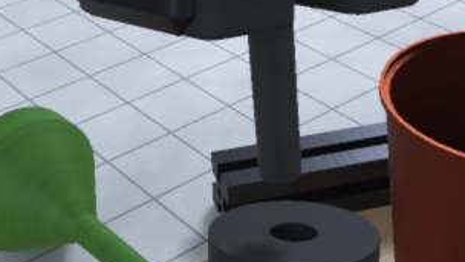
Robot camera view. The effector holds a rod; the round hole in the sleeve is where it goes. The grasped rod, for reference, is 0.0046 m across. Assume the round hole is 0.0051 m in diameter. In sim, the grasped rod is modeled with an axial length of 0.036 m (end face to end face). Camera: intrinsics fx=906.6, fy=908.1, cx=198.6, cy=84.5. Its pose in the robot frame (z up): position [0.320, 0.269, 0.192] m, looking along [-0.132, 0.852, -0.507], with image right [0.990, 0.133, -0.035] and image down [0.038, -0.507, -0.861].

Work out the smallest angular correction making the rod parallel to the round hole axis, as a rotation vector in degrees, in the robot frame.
[-18, 3, -1]
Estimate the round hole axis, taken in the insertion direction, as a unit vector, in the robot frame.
[0.01, -0.29, -0.96]
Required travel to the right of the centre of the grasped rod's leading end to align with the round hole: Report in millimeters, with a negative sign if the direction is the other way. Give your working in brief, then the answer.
Tip at [280, 171], round hole at [293, 231]
Gap along the axis ≈ 6.7 mm
Pushed straight in, it lands at [278, 229]
Its miss has a component of 14.8 px to the left
Scale that way ≈ 9.23 px/mm
Offset = 14.8 / 9.23 = 1.6 mm
=> +1.6
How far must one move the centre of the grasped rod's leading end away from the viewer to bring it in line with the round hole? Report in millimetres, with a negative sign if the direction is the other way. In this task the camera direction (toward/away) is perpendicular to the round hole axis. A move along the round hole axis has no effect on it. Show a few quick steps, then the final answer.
Tip at [280, 171], round hole at [293, 231]
Gap along the axis ≈ 6.7 mm
Pushed straight in, it lands at [278, 229]
Its miss has a component of 1.8 px away from the viewer
Scale that way ≈ 3.6 px/mm
Offset = 1.8 / 3.6 = 0.5 mm
=> -0.5
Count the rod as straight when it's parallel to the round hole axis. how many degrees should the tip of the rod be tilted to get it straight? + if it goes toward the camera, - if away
+17°
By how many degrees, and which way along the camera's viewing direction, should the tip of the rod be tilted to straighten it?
17° toward the camera
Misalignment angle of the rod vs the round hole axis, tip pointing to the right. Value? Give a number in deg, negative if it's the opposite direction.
+4
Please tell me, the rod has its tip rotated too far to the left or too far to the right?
Too far to the right.
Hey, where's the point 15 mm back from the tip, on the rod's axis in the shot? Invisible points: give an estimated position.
[271, 48]
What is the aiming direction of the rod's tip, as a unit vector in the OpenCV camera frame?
[0.10, 0.86, 0.51]
